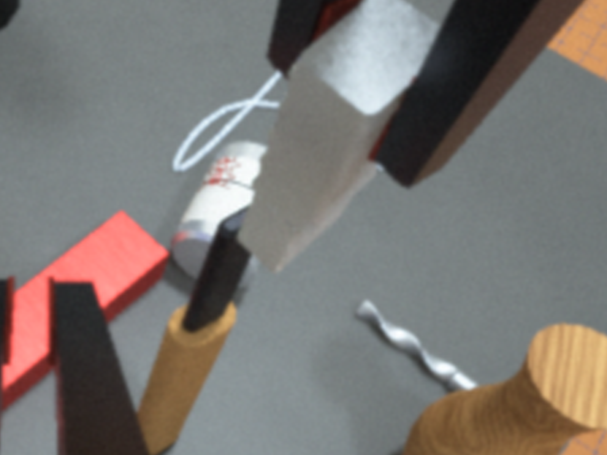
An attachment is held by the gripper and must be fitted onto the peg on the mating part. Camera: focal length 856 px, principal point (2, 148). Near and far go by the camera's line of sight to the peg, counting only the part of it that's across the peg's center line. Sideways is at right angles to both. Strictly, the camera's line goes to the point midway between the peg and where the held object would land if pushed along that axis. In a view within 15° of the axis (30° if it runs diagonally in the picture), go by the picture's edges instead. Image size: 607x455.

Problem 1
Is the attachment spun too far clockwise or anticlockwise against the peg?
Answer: anticlockwise

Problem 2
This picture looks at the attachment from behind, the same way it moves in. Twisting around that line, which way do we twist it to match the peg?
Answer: Clockwise.

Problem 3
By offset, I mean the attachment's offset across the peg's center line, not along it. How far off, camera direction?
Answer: 10.5 mm too close to the camera.

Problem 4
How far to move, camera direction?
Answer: 10.5 mm away from the camera.

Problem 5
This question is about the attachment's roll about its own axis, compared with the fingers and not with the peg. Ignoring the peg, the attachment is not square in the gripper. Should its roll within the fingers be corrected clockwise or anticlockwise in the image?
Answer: Clockwise

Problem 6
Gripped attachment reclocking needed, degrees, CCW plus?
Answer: -7°

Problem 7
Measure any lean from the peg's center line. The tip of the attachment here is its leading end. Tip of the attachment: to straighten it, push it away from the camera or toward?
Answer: Toward

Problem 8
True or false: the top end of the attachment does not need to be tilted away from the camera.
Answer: False

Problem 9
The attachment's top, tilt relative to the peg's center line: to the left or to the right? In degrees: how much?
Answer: Left, 1°

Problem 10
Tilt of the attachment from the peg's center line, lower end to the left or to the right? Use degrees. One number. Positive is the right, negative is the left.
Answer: 1
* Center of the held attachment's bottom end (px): (288, 227)
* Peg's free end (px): (245, 216)
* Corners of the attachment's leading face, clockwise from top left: (235, 238), (301, 180), (341, 215), (274, 275)
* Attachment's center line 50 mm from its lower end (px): (353, 96)
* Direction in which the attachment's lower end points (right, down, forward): [0.11, 0.45, 0.89]
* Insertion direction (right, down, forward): [0.00, 0.60, 0.80]
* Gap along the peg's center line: 17.1 mm
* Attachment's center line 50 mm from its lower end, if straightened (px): (379, 45)
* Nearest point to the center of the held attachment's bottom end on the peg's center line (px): (265, 170)
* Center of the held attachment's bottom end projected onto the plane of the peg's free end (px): (266, 270)
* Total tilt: 12°
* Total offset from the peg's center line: 13.4 mm
